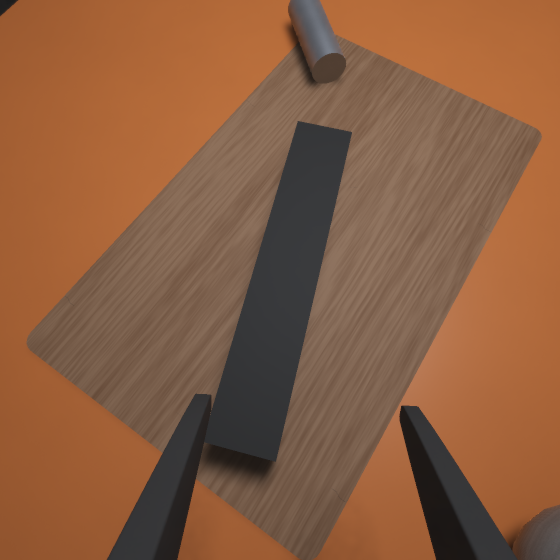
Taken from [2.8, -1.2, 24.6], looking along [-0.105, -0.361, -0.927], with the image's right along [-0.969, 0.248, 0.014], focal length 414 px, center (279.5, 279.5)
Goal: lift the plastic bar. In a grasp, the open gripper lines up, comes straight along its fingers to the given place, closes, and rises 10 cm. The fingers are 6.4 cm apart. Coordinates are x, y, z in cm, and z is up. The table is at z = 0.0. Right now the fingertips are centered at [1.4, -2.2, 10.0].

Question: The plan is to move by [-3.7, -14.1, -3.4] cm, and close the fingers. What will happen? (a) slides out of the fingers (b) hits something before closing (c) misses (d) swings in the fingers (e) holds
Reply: c
